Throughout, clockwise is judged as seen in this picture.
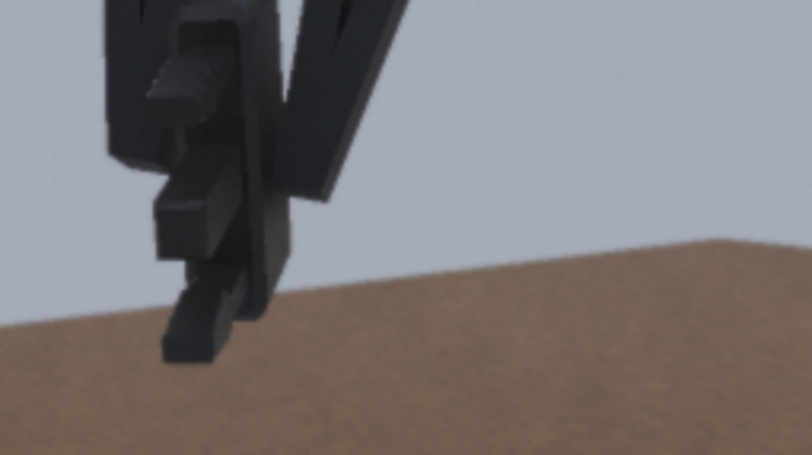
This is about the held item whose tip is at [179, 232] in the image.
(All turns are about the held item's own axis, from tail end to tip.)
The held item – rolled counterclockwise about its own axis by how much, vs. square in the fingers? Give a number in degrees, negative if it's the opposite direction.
12
